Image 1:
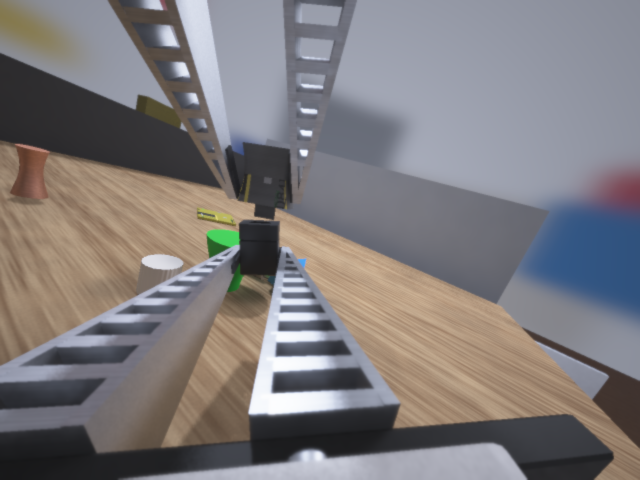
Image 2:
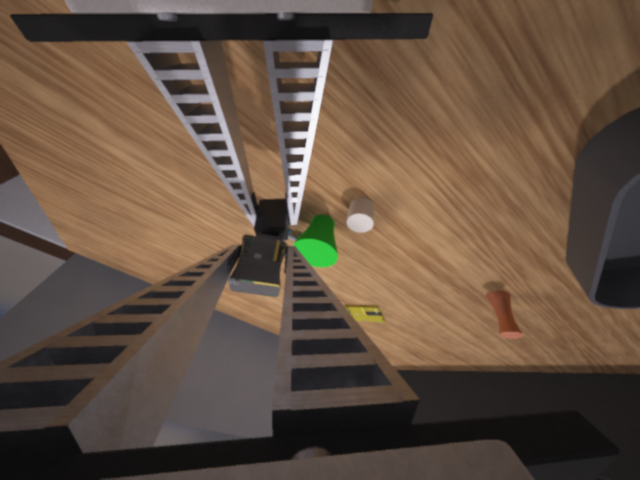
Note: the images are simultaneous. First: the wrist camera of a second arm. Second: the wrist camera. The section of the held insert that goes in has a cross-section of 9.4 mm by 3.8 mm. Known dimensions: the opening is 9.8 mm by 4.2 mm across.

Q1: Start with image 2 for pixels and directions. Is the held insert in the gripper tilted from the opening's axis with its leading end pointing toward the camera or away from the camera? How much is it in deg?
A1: toward, 5°
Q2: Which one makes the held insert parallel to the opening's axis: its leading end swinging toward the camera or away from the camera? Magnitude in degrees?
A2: away, 5°
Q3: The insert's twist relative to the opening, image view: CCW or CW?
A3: CW
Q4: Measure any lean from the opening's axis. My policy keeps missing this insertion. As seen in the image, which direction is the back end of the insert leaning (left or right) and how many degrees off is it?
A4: Left, 5 degrees
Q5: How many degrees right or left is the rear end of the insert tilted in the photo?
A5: 5° left.
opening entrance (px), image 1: (260, 222)
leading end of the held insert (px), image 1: (265, 218)
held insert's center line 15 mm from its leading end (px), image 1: (269, 184)
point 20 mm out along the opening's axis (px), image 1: (260, 176)
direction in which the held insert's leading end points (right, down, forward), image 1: [-0.16, 0.97, 0.18]
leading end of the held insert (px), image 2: (267, 237)
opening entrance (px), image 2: (271, 234)
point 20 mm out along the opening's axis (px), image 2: (267, 265)
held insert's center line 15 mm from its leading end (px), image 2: (261, 261)
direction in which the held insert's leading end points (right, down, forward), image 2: [0.04, -0.80, 0.60]
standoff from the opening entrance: 2.1 mm
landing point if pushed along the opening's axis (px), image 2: (267, 234)
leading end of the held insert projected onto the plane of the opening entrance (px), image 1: (265, 222)
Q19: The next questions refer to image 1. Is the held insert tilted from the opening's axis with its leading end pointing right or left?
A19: left
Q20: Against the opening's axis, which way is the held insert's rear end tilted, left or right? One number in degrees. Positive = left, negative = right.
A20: -6
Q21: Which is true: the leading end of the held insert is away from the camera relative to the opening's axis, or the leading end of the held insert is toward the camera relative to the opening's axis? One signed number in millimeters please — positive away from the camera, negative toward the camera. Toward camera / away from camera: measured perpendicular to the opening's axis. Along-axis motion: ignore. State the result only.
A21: -0.6
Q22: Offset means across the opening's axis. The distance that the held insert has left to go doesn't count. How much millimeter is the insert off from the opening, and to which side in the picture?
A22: 2.0 mm to the right
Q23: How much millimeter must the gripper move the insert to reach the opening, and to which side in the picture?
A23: 2.0 mm to the left
